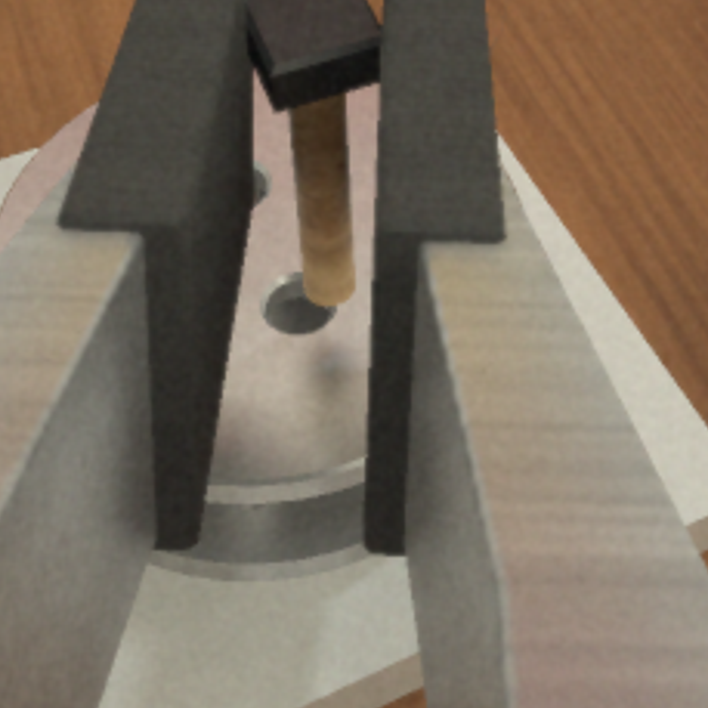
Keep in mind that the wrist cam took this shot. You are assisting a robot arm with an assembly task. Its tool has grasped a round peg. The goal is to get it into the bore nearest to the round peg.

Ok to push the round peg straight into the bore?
No. Tilt the round peg's upper end 2.4 deg to the right, pivoting on its tip. Move the round peg 2.7 mm to the left and 2.7 mm away from the viewer. Then slide it straight in.
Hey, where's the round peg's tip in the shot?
[329, 284]
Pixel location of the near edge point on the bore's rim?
[299, 330]
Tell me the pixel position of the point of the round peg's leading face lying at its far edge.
[329, 263]
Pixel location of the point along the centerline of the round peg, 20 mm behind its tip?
[318, 126]
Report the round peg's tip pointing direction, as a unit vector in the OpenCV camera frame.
[0.00, 0.75, 0.67]
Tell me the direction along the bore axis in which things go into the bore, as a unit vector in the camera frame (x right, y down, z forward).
[-0.04, 0.76, 0.65]
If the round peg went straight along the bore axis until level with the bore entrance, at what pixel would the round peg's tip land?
[329, 327]
